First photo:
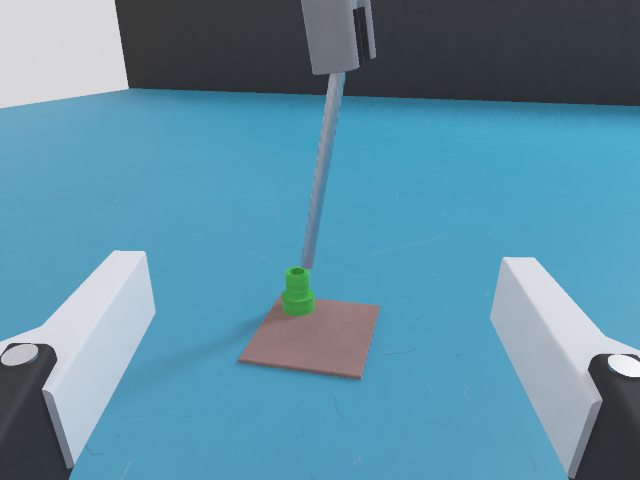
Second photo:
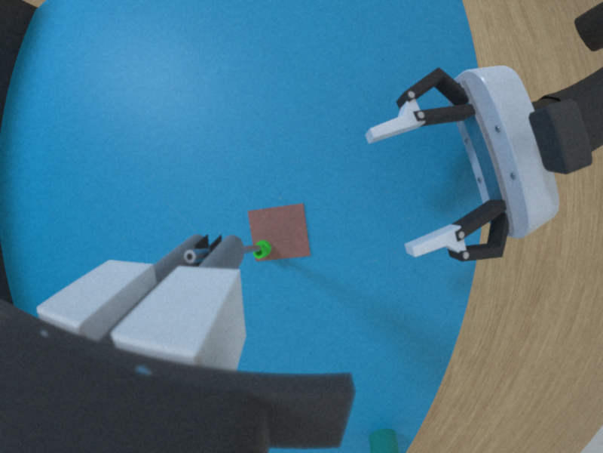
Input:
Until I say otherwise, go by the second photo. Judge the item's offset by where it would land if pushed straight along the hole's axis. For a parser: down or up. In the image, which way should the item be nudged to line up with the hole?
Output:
down
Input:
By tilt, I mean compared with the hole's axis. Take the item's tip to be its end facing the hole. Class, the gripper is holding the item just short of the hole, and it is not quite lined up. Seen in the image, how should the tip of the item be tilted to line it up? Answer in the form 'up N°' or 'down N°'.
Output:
up 11°
